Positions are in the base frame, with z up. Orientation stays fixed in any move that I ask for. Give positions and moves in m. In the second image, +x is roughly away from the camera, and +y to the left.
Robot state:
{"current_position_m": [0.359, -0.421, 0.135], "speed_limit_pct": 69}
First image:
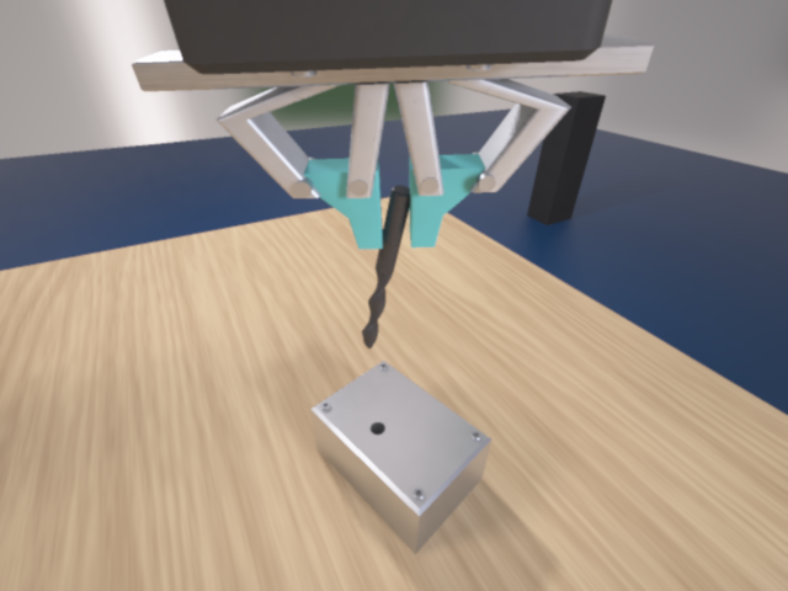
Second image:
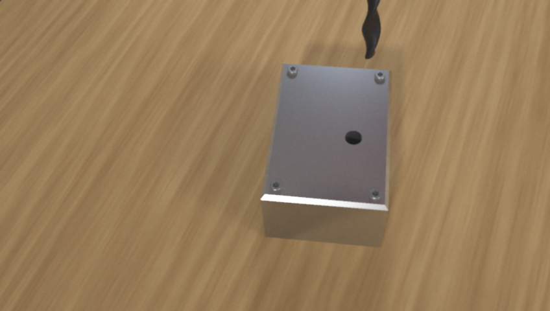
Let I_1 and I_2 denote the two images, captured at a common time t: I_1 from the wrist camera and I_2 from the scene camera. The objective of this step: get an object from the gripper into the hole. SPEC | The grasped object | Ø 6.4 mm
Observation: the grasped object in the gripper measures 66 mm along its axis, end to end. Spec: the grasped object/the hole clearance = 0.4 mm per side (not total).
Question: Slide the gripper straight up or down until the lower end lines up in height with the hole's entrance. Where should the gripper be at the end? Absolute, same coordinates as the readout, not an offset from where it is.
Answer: [0.359, -0.421, 0.082]

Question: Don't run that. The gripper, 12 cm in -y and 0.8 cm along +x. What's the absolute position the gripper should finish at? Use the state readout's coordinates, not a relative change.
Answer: [0.367, -0.541, 0.135]
